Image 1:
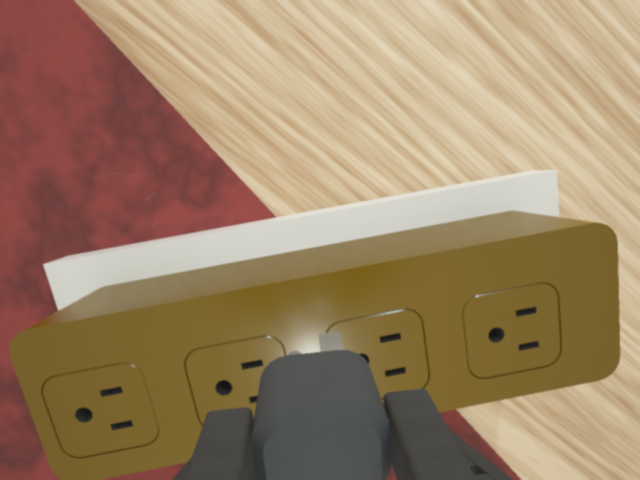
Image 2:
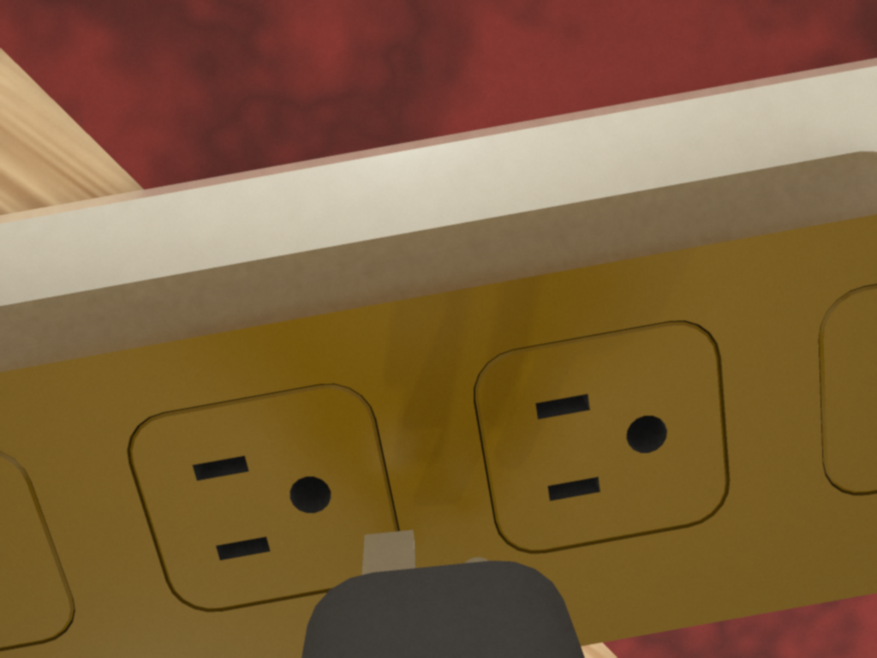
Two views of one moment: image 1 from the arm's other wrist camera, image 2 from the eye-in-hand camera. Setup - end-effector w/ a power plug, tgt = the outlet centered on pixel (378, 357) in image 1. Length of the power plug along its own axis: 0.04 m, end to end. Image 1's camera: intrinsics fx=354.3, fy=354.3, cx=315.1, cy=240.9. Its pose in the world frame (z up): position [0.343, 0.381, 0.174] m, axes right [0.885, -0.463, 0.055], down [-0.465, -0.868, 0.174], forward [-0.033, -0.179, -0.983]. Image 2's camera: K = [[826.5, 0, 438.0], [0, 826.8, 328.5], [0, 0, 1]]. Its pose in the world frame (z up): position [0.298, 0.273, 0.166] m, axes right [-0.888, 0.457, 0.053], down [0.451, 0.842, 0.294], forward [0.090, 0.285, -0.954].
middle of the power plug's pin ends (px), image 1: (313, 354)
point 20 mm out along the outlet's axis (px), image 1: (394, 392)
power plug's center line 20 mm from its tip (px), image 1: (317, 397)
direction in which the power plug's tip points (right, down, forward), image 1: [-0.05, -0.23, 0.97]
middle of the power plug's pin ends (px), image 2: (432, 576)
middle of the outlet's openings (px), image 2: (268, 502)
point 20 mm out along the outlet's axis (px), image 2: (243, 588)
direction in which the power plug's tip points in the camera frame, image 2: [-0.05, -0.23, 0.97]
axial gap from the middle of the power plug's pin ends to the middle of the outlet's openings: 0.88 cm
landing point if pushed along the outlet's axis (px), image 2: (429, 540)
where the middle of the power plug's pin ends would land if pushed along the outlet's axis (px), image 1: (312, 341)
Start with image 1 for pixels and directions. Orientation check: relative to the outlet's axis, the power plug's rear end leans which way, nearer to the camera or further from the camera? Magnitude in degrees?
further, 3.4 deg
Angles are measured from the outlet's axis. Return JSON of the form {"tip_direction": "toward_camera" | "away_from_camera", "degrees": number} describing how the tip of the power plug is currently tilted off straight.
{"tip_direction": "toward_camera", "degrees": 3.4}
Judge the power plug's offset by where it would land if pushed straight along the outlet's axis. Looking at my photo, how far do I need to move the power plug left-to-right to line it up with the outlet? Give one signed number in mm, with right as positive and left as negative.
+19.7 mm
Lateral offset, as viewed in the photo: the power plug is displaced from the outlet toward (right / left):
Left
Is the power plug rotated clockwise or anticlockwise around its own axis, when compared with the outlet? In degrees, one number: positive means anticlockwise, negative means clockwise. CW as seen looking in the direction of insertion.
-5.4
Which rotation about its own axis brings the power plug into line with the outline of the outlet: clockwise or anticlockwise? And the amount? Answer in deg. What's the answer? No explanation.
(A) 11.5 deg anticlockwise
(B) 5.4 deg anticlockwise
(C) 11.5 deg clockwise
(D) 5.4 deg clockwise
B
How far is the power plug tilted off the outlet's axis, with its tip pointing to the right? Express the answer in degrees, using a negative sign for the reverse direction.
+1.0
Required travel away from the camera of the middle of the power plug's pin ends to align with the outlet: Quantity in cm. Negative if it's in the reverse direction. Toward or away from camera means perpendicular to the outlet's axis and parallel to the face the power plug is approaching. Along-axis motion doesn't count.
+1.24
